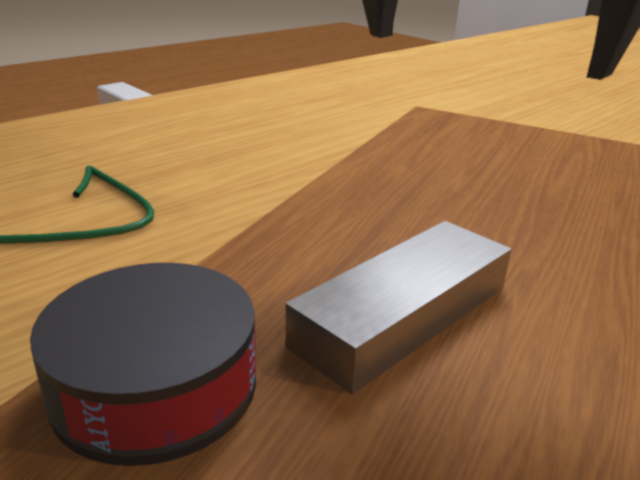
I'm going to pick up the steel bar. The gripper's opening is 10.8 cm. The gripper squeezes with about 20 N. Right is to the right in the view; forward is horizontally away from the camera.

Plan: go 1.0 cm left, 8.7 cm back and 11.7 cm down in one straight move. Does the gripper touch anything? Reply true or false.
true
